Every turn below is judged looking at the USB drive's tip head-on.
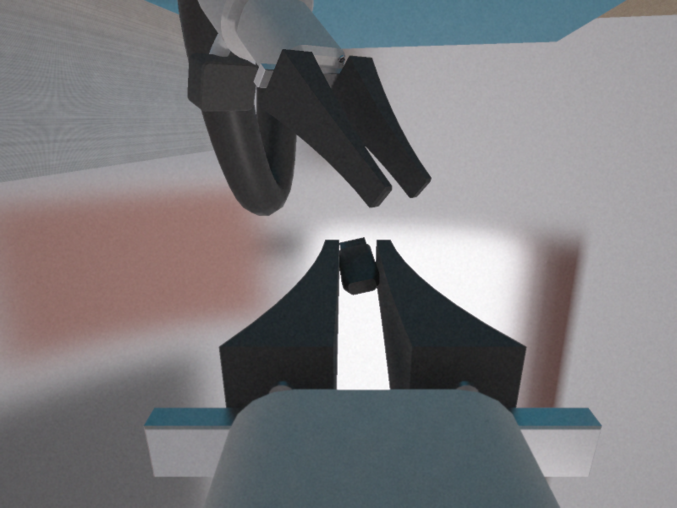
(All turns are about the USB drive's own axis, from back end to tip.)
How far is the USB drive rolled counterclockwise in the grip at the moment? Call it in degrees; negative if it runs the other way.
-12.1
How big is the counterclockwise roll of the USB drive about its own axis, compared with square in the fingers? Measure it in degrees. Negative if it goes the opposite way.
-12.1
